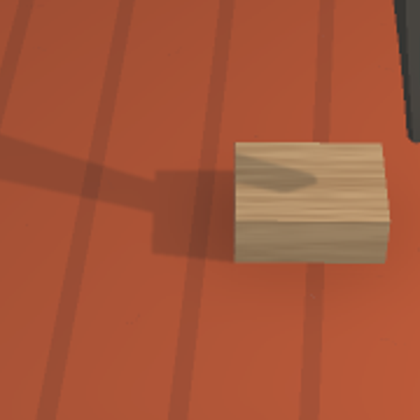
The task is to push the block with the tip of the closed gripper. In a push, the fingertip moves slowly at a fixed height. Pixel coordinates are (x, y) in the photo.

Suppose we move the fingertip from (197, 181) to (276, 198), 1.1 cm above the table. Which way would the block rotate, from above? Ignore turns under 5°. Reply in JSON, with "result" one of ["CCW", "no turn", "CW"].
{"result": "no turn"}
